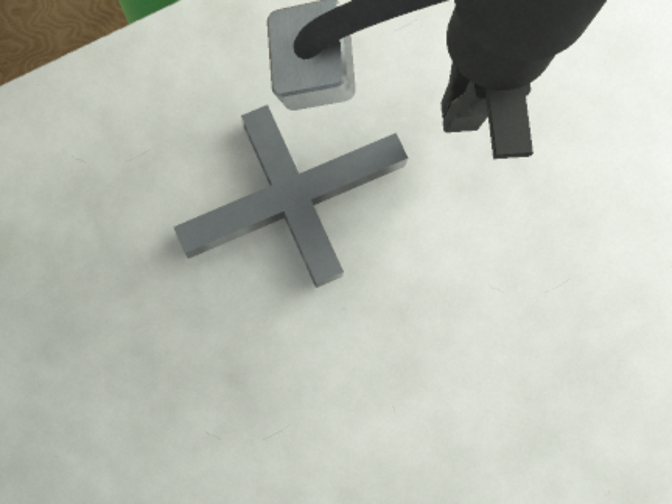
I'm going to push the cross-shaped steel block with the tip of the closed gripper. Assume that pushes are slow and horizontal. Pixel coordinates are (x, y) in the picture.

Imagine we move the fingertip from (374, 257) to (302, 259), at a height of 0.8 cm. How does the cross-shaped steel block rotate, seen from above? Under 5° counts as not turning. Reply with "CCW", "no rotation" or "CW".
CW
